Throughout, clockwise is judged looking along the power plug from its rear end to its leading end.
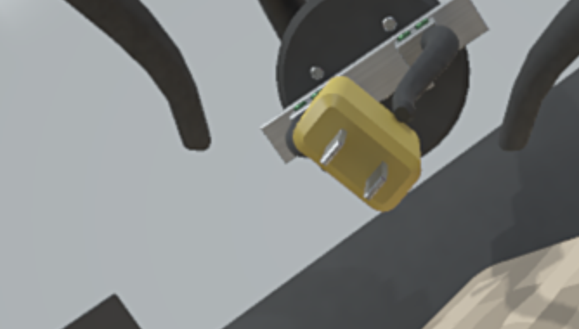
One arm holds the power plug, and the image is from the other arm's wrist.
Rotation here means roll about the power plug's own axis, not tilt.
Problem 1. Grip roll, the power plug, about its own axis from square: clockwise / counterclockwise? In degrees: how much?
Clockwise, 17°
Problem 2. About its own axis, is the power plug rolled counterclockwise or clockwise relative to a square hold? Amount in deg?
Clockwise, 17°
